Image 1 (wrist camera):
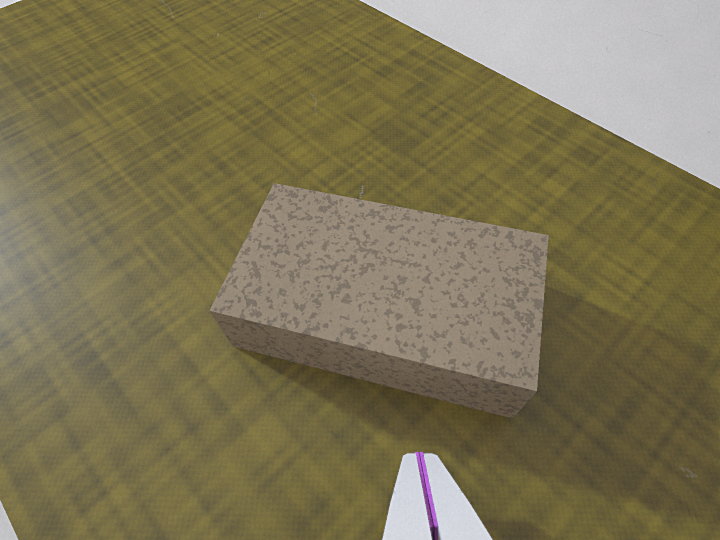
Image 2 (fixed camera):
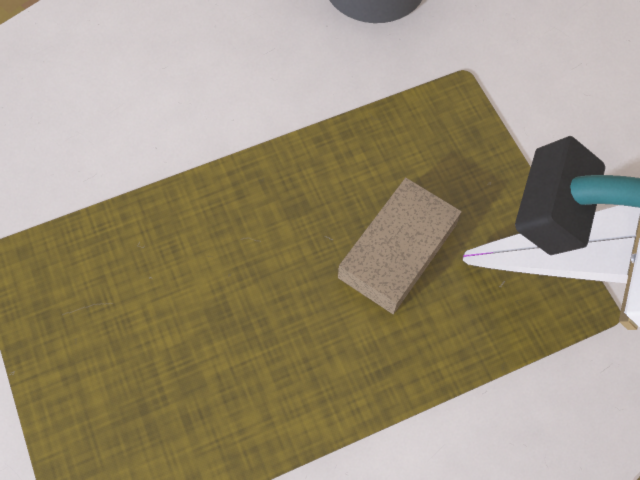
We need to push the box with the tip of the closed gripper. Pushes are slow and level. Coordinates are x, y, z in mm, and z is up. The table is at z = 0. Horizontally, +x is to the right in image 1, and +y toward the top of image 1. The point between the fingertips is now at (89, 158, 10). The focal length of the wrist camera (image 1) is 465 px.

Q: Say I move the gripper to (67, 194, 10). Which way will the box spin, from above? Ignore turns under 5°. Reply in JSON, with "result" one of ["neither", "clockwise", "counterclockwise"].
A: {"result": "clockwise"}

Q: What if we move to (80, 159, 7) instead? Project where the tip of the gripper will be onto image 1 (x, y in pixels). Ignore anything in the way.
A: (378, 460)

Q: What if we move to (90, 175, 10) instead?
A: (418, 387)

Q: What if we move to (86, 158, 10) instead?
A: (404, 460)

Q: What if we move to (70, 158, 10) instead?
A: (336, 461)

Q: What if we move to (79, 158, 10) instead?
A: (372, 460)
